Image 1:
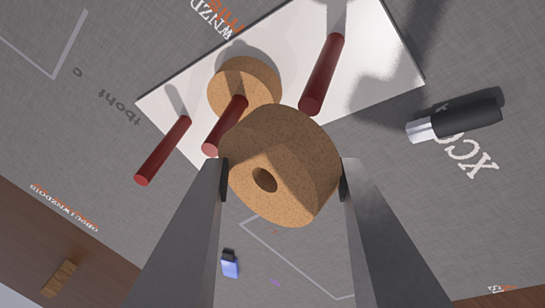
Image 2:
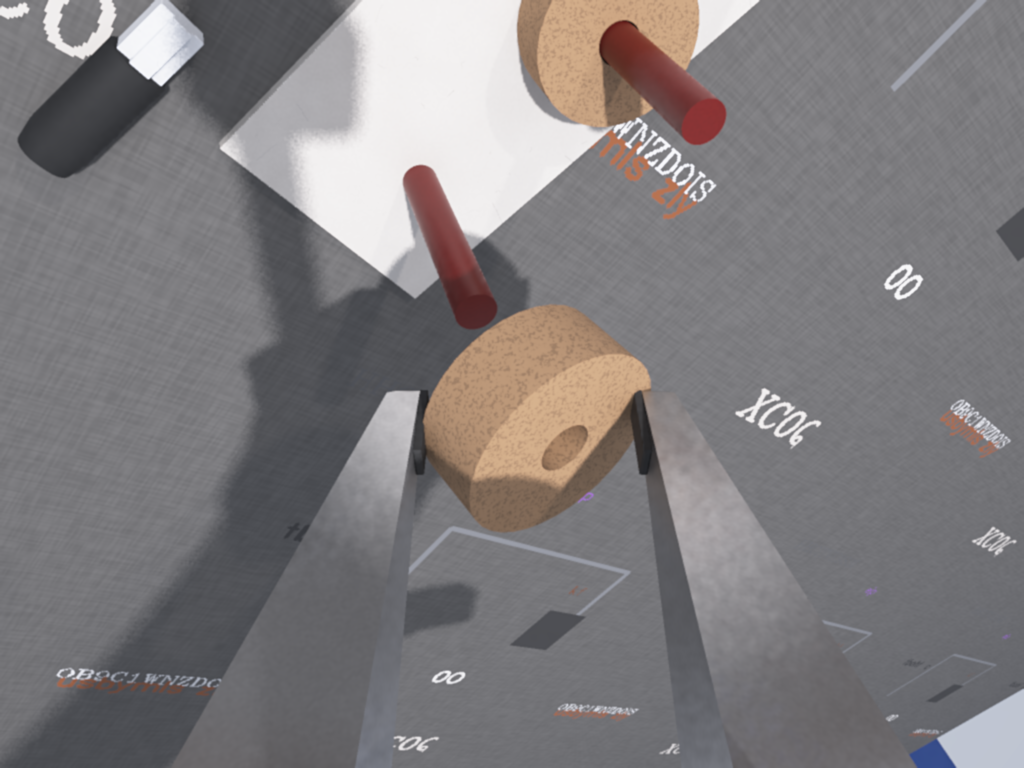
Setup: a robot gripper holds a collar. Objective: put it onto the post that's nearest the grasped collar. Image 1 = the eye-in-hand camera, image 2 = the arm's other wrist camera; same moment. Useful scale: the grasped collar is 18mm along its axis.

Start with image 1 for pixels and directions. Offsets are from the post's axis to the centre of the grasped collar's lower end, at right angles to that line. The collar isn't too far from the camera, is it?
Yes, it is.

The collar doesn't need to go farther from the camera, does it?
No, it doesn't.

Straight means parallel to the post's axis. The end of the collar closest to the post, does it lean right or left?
It leans right.

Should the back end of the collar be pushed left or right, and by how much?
Right, 17.6°

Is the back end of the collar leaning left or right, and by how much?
Left, 17.6°
